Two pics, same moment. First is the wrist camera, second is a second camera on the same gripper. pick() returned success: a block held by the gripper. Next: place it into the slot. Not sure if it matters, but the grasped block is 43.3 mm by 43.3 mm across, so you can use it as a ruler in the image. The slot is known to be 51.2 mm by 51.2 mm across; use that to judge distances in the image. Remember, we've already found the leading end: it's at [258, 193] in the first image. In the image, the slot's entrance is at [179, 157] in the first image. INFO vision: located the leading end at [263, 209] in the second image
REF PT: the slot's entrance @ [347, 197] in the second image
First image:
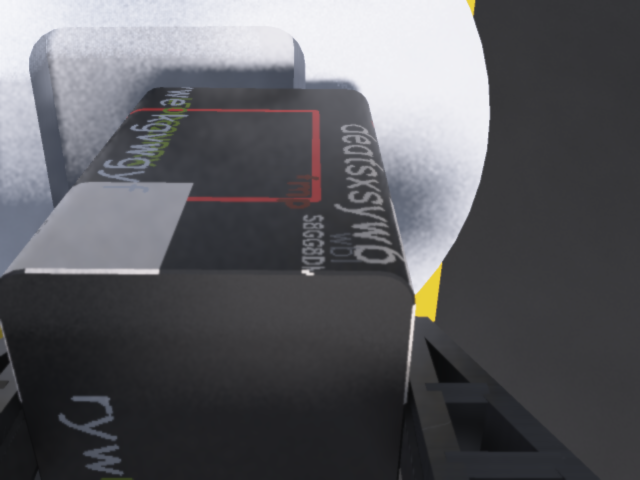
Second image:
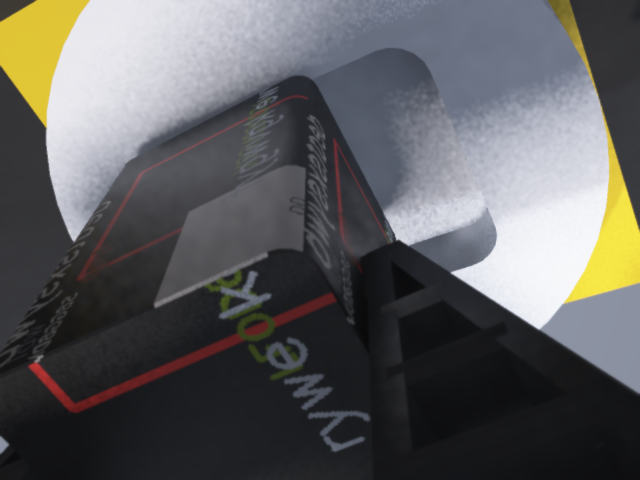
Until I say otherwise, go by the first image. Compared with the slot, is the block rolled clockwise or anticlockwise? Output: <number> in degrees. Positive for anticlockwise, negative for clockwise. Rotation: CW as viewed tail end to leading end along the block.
1
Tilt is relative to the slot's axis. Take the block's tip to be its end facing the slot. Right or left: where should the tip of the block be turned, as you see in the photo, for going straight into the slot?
left
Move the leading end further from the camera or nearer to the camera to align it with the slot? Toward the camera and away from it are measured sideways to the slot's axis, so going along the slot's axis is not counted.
nearer
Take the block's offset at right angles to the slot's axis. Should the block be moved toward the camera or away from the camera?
toward the camera
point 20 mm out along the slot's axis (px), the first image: [177, 198]
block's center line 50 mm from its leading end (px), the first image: [231, 343]
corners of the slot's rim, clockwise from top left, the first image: [21, 27], [306, 25], [302, 259], [65, 275]
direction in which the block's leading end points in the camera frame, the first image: [-0.01, -0.47, 0.88]
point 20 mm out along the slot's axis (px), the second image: [335, 250]
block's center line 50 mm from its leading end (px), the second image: [239, 364]
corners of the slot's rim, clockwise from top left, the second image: [181, 138], [414, 33], [507, 254], [296, 320]
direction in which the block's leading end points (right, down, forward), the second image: [-0.01, -0.47, 0.88]
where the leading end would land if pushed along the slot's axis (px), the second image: [268, 197]
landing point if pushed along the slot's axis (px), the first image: [256, 183]
